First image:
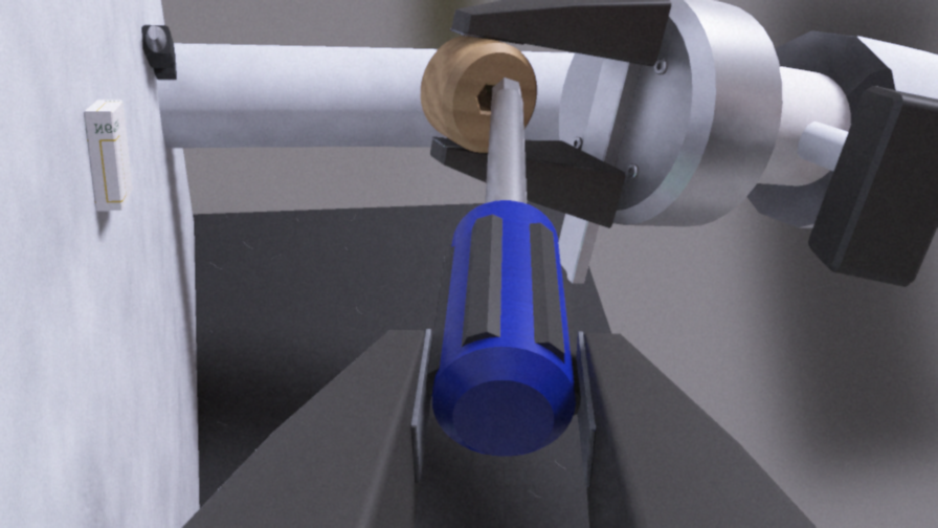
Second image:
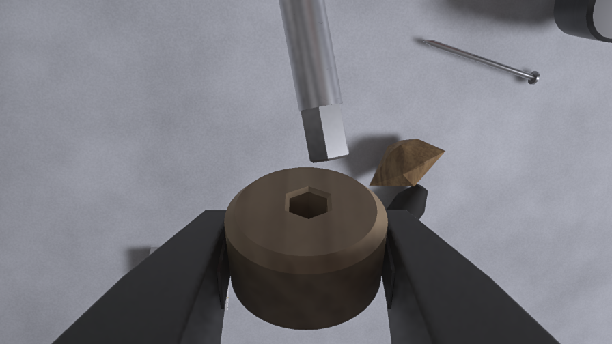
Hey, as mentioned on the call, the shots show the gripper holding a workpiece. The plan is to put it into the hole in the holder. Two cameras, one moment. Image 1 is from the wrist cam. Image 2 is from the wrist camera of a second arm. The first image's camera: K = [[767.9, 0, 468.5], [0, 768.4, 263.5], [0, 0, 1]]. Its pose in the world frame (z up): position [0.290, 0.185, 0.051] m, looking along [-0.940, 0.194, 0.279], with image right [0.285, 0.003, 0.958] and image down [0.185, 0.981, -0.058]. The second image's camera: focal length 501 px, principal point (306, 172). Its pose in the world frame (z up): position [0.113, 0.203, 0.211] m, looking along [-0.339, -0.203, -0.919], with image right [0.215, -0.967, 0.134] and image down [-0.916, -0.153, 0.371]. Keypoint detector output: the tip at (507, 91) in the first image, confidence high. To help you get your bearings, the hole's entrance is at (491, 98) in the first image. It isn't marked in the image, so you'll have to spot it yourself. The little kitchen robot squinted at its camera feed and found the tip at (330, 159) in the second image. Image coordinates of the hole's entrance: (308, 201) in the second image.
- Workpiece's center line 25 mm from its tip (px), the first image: (506, 123)
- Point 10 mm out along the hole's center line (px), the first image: (508, 107)
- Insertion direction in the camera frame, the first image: [-0.47, -0.40, 0.79]
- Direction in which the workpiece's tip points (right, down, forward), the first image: [0.05, -0.52, 0.86]
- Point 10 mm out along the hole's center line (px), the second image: (308, 159)
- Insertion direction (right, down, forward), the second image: [0.00, 0.83, 0.56]
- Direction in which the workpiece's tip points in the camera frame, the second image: [0.18, 0.98, 0.08]
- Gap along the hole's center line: 9.3 mm
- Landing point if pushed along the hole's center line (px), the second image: (328, 198)
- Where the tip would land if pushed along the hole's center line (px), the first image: (490, 84)
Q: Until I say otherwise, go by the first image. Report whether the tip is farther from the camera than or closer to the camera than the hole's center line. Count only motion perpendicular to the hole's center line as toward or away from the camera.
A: Closer
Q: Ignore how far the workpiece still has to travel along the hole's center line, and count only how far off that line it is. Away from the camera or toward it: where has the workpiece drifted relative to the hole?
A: Toward it
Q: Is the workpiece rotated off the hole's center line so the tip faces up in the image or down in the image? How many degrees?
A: 17 degrees up
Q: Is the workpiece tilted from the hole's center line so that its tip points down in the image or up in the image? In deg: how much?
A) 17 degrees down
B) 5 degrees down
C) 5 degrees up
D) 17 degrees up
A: D
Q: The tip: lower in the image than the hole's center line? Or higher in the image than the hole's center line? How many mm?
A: 3.7 mm higher
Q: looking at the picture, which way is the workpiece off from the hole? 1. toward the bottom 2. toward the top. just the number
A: 2
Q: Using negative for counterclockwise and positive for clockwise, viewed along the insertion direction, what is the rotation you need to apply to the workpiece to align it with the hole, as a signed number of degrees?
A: -4°
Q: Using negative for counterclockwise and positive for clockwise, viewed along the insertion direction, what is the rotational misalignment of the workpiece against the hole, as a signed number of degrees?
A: +4°
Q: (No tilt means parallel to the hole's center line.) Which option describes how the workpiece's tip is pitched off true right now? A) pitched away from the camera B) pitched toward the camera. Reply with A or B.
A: A
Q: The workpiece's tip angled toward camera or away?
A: away
